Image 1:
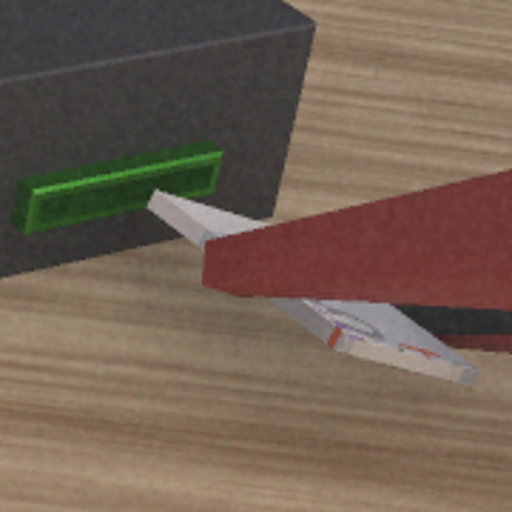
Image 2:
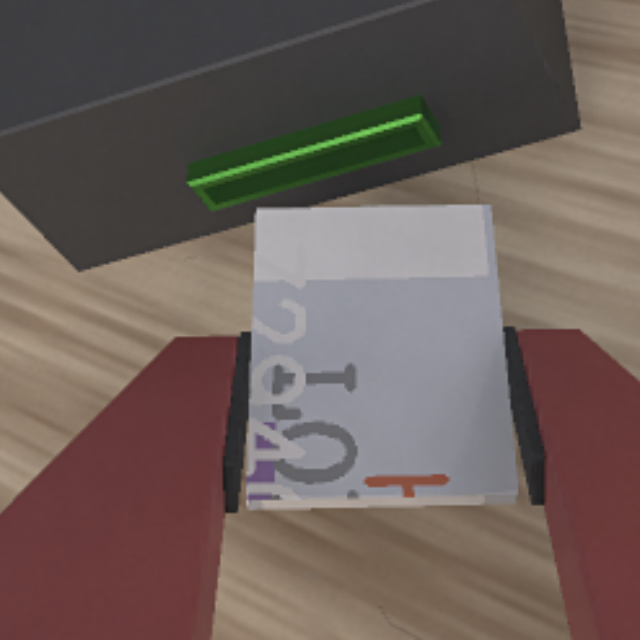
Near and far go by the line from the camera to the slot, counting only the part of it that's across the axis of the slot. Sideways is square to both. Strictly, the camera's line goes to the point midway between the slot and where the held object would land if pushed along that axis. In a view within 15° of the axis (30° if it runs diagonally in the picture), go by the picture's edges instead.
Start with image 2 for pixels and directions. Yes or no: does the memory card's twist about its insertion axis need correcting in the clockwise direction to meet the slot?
No

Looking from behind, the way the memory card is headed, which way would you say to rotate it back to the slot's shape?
Counterclockwise.

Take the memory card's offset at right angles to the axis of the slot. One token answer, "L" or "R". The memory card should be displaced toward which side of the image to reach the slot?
L

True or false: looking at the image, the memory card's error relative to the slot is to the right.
True

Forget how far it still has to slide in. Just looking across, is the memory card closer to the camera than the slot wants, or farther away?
closer

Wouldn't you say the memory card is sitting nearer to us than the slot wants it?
Yes

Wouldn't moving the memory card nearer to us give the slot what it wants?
No
